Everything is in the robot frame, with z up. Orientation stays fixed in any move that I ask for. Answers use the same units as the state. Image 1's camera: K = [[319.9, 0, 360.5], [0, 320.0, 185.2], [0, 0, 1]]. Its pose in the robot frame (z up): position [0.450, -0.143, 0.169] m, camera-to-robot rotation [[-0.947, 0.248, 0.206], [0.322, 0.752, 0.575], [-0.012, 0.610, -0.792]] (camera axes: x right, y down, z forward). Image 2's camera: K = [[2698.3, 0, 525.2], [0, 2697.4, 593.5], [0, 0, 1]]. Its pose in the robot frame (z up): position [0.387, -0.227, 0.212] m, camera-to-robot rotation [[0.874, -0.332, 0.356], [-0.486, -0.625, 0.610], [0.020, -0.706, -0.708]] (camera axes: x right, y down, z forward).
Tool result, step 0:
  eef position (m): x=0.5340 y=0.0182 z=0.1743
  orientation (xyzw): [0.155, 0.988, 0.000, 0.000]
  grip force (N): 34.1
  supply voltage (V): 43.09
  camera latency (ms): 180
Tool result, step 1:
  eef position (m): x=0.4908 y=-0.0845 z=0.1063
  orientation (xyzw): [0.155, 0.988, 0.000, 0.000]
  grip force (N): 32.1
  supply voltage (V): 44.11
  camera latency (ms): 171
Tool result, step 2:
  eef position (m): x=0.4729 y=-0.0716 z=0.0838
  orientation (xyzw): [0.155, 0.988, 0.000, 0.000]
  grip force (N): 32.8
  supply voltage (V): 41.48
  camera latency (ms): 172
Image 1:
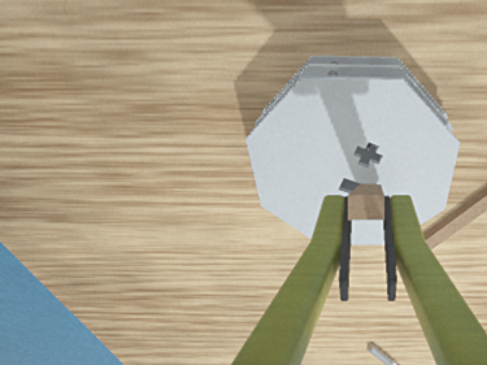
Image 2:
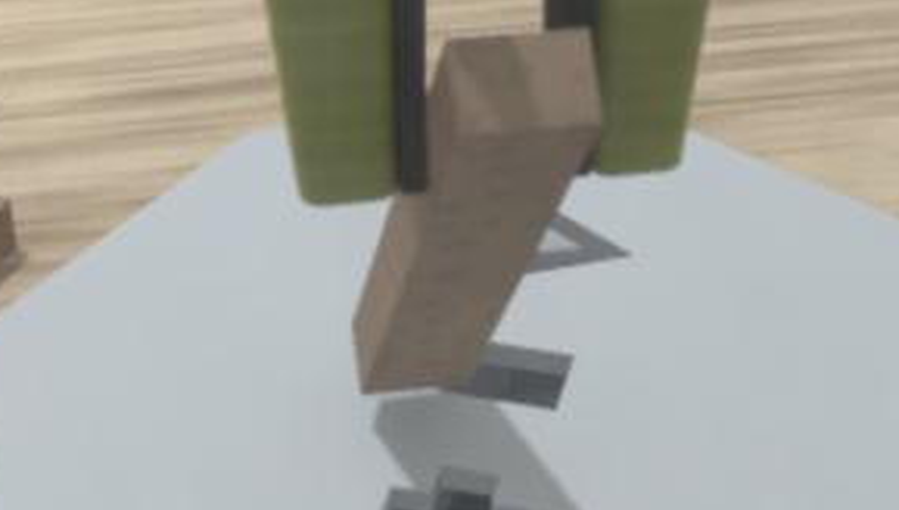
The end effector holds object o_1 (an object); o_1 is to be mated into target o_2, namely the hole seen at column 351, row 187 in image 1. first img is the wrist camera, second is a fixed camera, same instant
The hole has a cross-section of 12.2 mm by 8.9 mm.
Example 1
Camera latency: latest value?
172 ms

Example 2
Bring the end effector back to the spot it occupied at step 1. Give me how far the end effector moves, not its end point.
x=0.0179 y=-0.0129 z=0.0225

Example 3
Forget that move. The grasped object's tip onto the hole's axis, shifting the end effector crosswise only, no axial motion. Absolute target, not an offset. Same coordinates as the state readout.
x=0.4832 y=-0.0733 z=0.0838

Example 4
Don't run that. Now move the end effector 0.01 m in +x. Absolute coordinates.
x=0.4829 y=-0.0716 z=0.0838
